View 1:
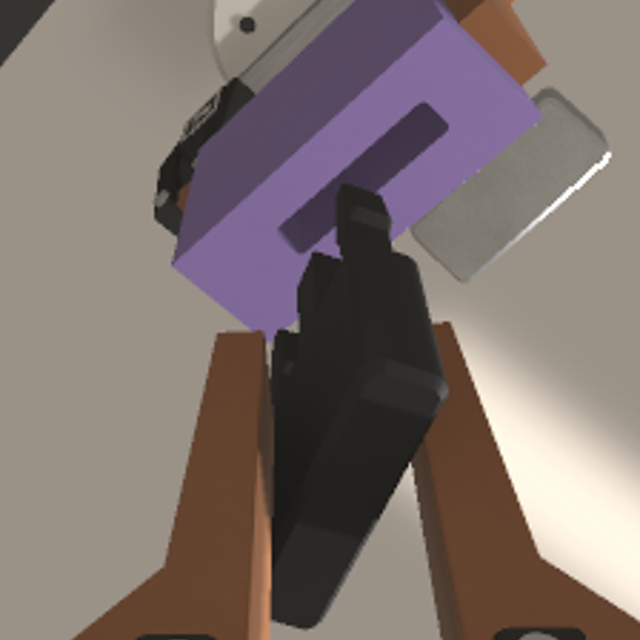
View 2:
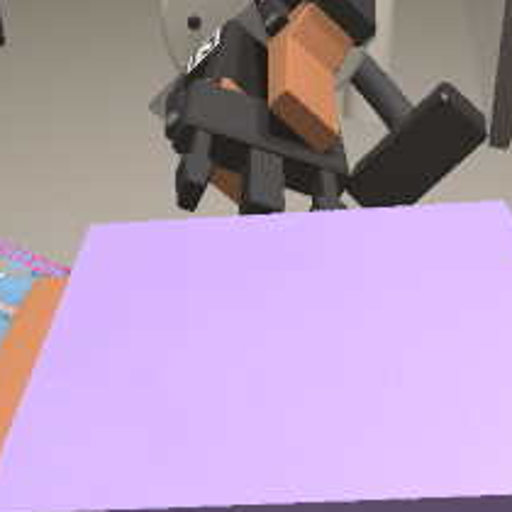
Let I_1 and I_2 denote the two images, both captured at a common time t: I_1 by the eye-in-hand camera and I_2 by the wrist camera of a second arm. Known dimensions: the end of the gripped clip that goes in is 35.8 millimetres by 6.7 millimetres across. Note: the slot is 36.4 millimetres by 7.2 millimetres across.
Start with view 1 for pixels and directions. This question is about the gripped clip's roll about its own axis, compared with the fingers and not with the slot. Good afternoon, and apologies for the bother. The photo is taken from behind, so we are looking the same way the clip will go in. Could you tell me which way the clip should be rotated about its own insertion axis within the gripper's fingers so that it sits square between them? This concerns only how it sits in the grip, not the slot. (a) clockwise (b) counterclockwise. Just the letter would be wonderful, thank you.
b
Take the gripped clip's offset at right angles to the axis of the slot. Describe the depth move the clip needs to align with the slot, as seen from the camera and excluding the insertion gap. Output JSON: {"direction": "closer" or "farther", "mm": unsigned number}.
{"direction": "closer", "mm": 6}
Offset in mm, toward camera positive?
-6 mm
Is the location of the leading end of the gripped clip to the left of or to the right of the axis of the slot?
Left
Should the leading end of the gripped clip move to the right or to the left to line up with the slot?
Right
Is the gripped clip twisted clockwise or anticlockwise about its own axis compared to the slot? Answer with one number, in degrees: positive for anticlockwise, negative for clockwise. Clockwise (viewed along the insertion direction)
25
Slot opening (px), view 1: (359, 181)
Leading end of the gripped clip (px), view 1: (325, 272)
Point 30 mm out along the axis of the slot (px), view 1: (376, 290)
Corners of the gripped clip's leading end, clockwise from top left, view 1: (342, 181), (383, 195), (309, 355), (271, 344)
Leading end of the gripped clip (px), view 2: (261, 218)
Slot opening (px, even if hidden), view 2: (318, 276)
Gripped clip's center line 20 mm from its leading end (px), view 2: (261, 163)
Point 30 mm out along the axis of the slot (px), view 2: (307, 177)
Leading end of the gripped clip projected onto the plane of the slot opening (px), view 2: (261, 278)
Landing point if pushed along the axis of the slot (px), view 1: (321, 215)
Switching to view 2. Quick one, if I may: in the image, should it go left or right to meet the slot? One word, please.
right
